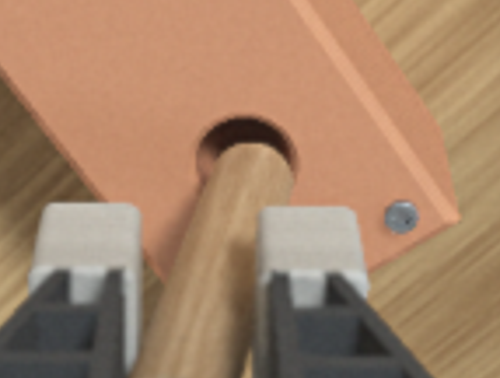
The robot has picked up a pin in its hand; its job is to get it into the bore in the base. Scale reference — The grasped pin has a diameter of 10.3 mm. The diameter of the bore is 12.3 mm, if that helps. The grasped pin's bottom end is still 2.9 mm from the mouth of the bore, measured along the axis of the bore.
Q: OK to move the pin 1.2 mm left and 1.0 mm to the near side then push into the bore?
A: Not yet. Swing the pin's back end 5° right and 2° to the far side, pivoting on its tip. Then make that move, and push it straight in.
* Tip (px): [251, 181]
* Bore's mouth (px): [243, 165]
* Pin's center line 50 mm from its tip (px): [192, 359]
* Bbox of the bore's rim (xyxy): [194, 119, 291, 209]
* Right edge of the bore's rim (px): [291, 169]
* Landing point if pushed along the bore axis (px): [252, 173]
